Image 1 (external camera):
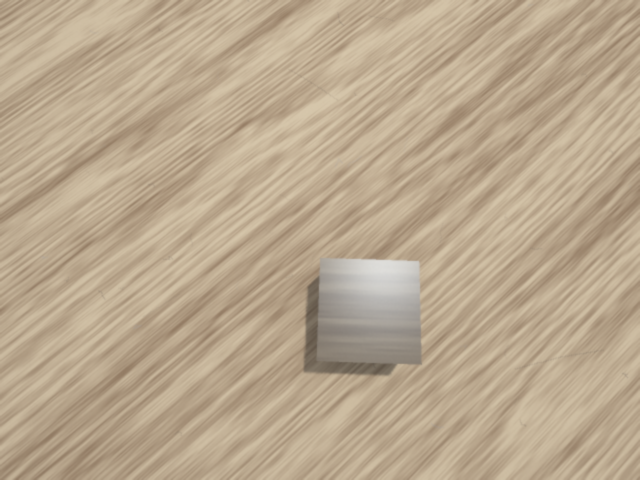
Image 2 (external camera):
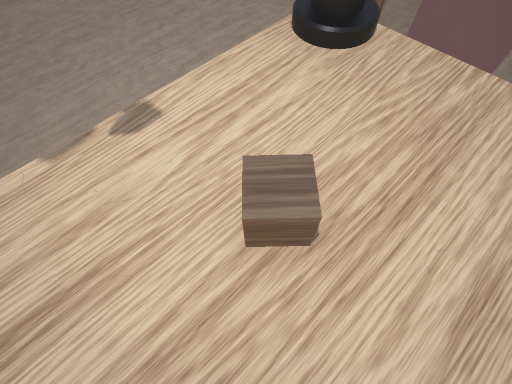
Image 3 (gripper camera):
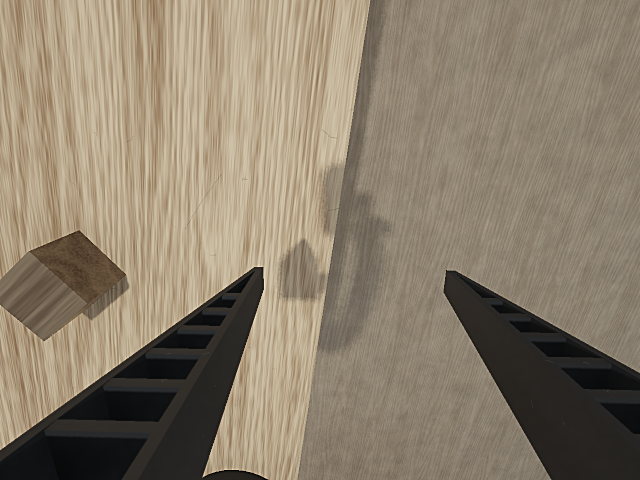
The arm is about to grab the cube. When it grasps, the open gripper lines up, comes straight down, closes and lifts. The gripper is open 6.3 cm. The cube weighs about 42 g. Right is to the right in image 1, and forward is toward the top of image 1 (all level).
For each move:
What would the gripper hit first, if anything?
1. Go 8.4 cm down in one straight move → Nothing
